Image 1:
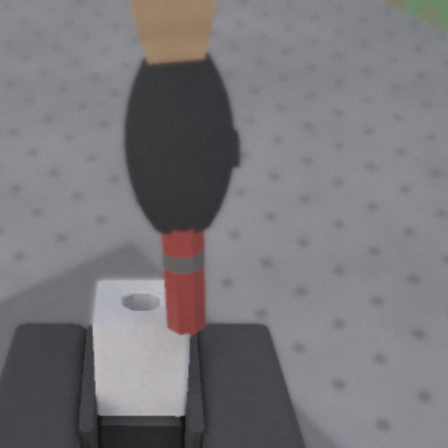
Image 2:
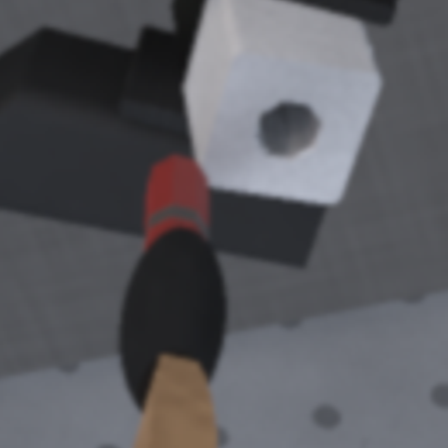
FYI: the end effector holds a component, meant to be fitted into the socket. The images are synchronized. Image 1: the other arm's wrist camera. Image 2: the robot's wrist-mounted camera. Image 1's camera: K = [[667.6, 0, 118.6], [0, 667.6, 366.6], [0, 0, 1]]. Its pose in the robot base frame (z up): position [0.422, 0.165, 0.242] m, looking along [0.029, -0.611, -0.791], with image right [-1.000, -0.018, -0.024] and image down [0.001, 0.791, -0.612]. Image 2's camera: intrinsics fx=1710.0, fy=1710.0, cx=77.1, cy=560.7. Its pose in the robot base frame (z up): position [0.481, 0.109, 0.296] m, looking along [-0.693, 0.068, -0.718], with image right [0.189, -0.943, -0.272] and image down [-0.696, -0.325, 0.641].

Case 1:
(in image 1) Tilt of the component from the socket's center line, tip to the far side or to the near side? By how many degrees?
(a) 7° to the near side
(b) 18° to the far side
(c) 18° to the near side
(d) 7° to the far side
d

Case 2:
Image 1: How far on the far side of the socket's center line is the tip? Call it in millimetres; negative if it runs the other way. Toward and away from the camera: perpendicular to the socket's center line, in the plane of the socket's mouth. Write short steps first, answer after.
Image 1: tip at (186, 323), socket at (141, 300)
Image 2: tip at (178, 181), socket at (288, 131)
Let g be the gap along the axis, d the offset away from image 1's camera, and s the offset to the right in image 1
s ≈ 4.9 mm
In image 1 it looks -2.3 mm out along the axis: 0.88 g + 0.47 d - 0.02 s = -2.3
In image 2 it looks -8.3 mm across the axis (right is positive): 0.87 d - 0.5 s = -8.3
Solving: g = 1.1 mm, d = -6.7 mm
=> -6.7

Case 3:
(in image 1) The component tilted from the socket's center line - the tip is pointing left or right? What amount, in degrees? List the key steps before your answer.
Tip at (186, 323)
20 mm back along its center line: (178, 133)
If it were straight, that would be at (195, 123)
The difference has a component of 17.0 px left
At about 11.73 px/mm, that's 17.0 / 11.73 = 1.4 mm
Its rear end leans asin(1.4 / 20) = 4° that way, so its tip points right
=> Right, 4°
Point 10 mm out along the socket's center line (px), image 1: (141, 216)
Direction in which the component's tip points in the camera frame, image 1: [0.10, 0.76, 0.65]
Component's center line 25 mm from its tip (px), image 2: (170, 377)
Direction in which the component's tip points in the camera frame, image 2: [0.06, -0.64, 0.77]
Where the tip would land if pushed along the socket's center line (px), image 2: (176, 173)
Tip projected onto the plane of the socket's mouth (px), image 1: (185, 332)
